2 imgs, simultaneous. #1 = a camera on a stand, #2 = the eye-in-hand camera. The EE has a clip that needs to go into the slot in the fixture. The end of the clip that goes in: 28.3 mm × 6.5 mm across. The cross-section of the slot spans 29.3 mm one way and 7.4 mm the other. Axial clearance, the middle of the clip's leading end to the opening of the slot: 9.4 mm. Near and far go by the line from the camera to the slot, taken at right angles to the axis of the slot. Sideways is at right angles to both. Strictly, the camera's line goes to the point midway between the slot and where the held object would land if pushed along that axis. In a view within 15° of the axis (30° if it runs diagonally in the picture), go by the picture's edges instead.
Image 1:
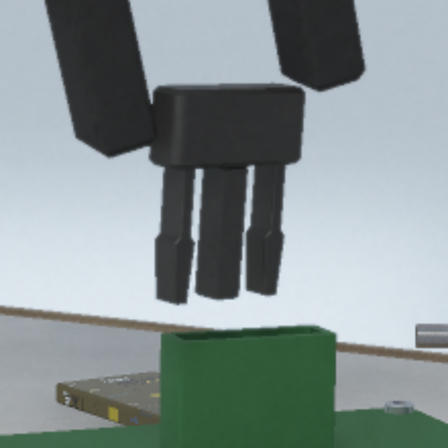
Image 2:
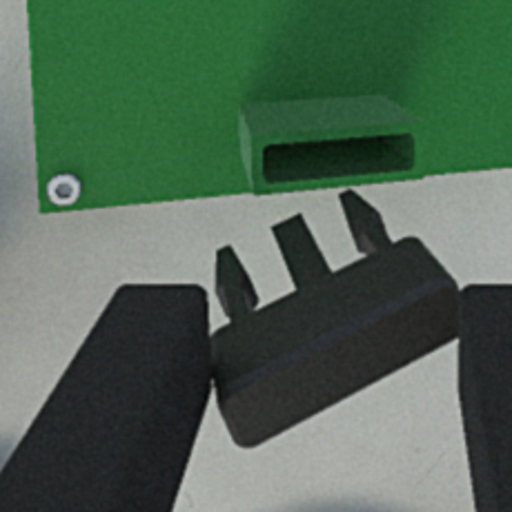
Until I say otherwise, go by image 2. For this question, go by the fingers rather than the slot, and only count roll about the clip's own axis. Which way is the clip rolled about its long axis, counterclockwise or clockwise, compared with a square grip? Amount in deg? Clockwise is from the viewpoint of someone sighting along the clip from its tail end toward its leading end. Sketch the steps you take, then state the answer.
Across its leading end, its midline runs from (221, 267) to (357, 203)
Square in the fingers, that would run from (216, 243) to (362, 225)
So it's rolled about 20° counterclockwise
Answer: Counterclockwise, 20°
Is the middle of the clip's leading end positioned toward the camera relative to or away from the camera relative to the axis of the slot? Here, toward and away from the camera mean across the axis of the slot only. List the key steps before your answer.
Image 2: leading end at (291, 234), slot at (341, 157)
Image 1: leading end at (216, 297), slot at (248, 333)
Let g be the gap along the axis, d the offset away from image 2's camera, and s the offset to the right in image 2
s ≈ -14.4 mm
In image 2 it looks 4.9 mm out along the axis: 0.33 g + 0.93 d + 0.14 s = 4.9
In image 1 it looks 6.9 mm out along the axis: 0.98 g - 0.11 d + 0.13 s = 6.9
Solving: g = 9.4 mm, d = 4.1 mm
Answer: Away
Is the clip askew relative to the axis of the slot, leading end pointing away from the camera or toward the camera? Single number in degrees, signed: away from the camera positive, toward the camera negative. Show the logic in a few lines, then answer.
If it were straight, the clip would be seen about 22° from end-on
It's seen about 25° from end-on
Its tail end leans 25 - 22 = 3° away from the camera, so its leading end points toward the camera
Answer: -3
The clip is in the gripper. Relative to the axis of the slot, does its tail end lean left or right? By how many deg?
Right, 1°
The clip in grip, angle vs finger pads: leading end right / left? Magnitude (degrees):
Left, 18°
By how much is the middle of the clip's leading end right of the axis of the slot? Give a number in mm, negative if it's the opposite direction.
-14.4
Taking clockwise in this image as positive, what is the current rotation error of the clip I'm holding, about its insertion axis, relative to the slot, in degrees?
-19°
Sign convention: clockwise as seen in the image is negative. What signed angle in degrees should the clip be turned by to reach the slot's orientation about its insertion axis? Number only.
-19
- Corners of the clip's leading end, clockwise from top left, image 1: (154, 298), (255, 289), (277, 295), (176, 305)
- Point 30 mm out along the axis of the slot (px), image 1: (251, 181)
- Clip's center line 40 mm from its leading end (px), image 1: (231, 86)
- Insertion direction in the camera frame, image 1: [-0.01, 0.98, 0.21]
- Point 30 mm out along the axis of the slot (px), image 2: (382, 210)
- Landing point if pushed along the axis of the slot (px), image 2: (284, 216)
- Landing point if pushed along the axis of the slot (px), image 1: (216, 345)
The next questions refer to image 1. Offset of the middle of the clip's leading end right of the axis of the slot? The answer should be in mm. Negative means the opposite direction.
-6.3
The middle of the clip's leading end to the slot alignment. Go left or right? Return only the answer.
Right
